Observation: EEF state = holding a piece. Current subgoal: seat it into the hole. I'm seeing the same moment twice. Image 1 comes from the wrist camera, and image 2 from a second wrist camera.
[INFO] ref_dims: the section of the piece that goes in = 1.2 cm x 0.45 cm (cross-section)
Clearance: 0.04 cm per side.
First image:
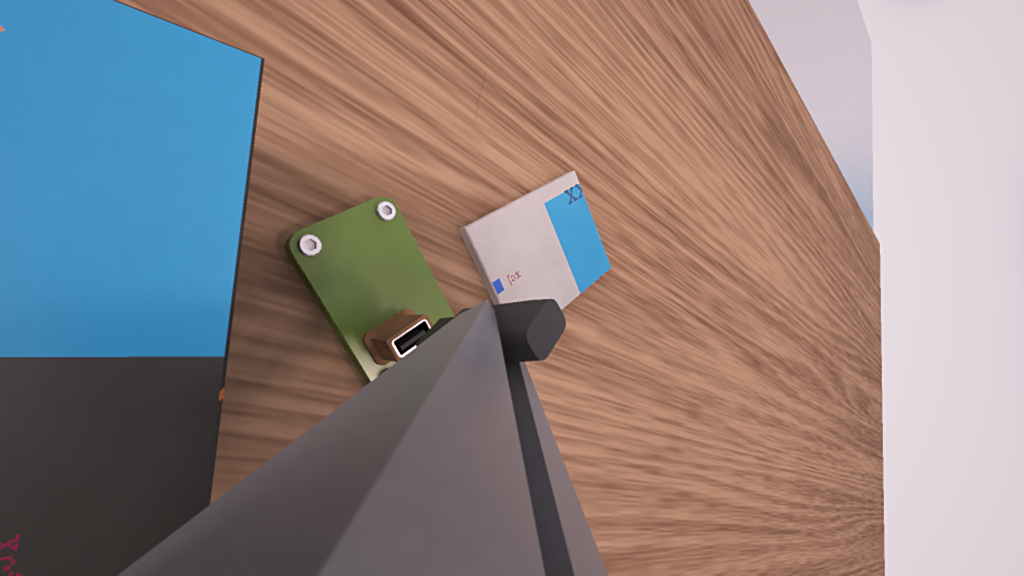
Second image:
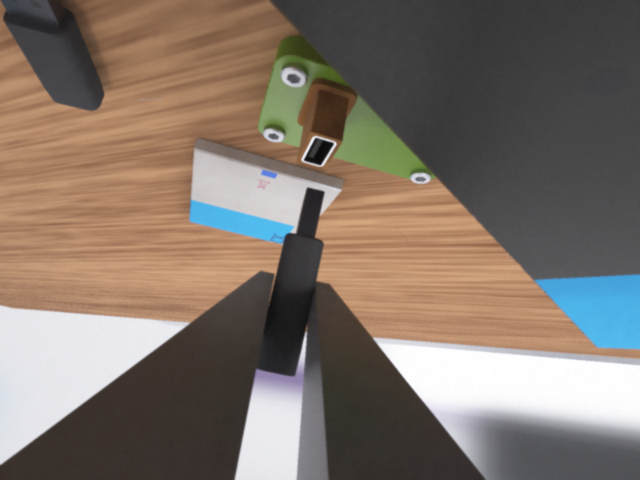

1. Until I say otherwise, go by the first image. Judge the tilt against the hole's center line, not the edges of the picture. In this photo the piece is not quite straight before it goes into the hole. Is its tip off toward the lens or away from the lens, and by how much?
Toward the lens, 8°
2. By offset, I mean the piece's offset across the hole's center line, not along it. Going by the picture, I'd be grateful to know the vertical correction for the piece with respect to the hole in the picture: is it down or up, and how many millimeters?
Down, 1 mm
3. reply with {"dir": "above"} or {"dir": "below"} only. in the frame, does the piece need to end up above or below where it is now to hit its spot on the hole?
{"dir": "below"}
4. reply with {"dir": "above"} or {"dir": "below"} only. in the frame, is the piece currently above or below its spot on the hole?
{"dir": "above"}
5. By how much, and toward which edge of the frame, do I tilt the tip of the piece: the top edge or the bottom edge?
5° toward the top edge
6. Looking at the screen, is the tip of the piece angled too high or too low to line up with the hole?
Too low
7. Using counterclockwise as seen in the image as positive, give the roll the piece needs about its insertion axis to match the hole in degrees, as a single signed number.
-8
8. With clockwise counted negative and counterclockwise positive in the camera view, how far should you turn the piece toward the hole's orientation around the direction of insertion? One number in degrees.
-8°
